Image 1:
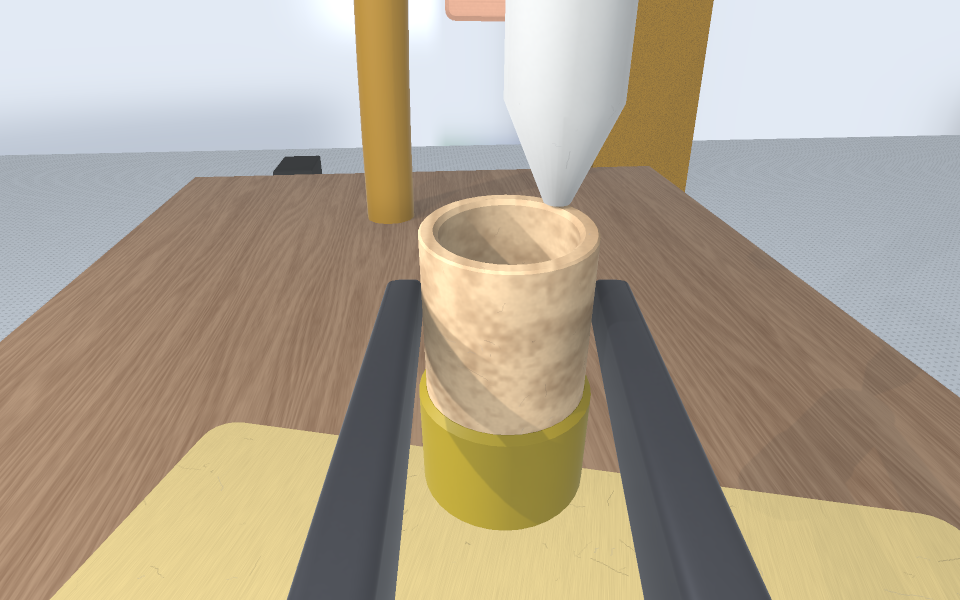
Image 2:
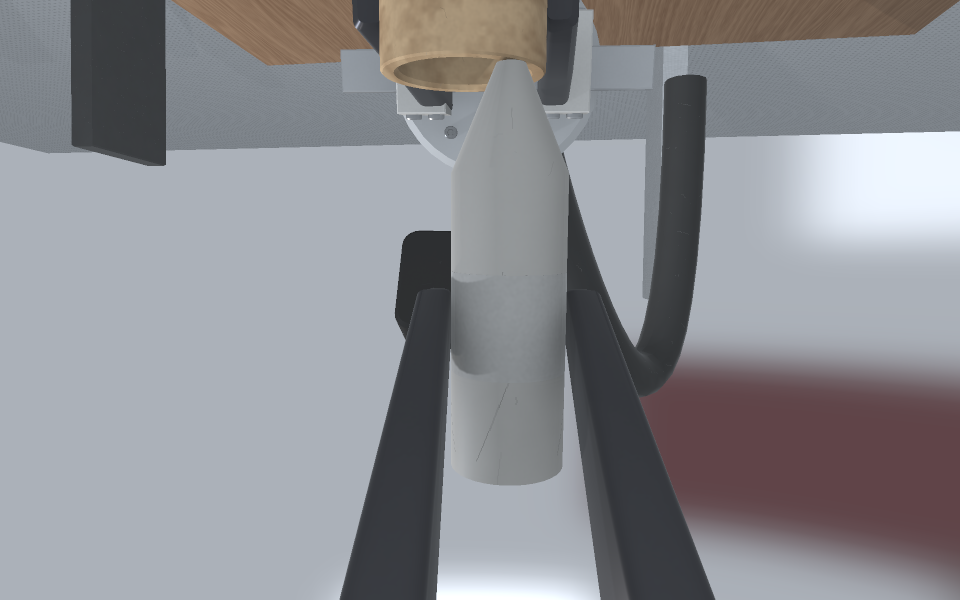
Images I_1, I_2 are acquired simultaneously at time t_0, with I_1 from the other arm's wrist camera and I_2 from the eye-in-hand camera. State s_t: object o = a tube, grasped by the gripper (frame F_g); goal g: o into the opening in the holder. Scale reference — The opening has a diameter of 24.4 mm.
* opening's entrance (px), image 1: (508, 228)
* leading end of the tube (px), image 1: (557, 201)
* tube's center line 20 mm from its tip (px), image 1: (564, 90)
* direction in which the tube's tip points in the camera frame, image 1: [0.00, 0.85, 0.53]
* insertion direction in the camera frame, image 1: [0.00, 0.85, 0.53]
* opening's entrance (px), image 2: (463, 75)
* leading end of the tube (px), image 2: (511, 63)
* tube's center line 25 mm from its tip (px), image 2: (509, 211)
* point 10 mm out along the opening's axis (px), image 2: (463, 129)
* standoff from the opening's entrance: 0.6 mm
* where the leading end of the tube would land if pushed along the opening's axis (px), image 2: (511, 59)
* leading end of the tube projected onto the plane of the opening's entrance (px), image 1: (556, 204)
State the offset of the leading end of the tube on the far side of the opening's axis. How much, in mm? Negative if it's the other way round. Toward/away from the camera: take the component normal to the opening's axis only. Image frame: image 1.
11.4
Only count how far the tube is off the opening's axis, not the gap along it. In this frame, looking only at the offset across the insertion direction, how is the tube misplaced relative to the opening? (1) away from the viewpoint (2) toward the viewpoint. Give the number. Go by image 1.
1
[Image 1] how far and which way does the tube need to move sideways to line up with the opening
8.3 mm left
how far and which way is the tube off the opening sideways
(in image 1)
8.3 mm right
